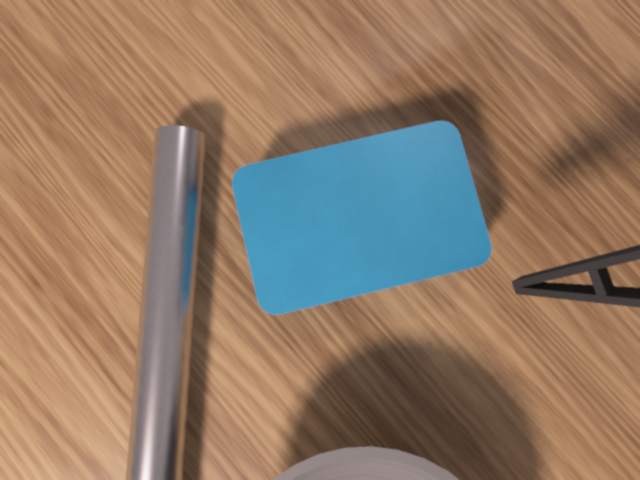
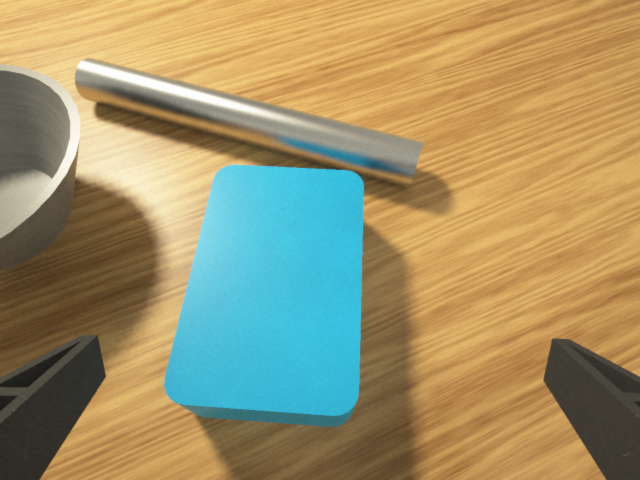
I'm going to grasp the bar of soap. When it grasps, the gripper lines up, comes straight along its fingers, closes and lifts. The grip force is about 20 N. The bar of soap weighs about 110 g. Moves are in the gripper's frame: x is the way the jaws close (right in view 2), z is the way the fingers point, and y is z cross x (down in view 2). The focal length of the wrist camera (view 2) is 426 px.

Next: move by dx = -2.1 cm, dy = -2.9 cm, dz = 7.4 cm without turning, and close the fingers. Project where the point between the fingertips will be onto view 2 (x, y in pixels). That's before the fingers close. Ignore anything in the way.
[269, 176]

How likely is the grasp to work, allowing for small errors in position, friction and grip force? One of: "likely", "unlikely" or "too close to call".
too close to call

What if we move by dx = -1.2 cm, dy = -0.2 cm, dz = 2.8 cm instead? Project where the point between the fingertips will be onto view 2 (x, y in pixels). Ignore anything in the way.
[284, 297]

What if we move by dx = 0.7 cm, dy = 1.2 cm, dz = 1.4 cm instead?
[350, 364]

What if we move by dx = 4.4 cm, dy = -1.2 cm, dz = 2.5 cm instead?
[476, 270]

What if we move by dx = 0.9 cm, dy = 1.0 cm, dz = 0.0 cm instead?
[358, 391]

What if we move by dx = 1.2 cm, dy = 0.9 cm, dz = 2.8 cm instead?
[363, 329]

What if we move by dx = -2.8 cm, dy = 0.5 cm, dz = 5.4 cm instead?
[248, 278]

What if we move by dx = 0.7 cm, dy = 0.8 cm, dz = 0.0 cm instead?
[352, 386]
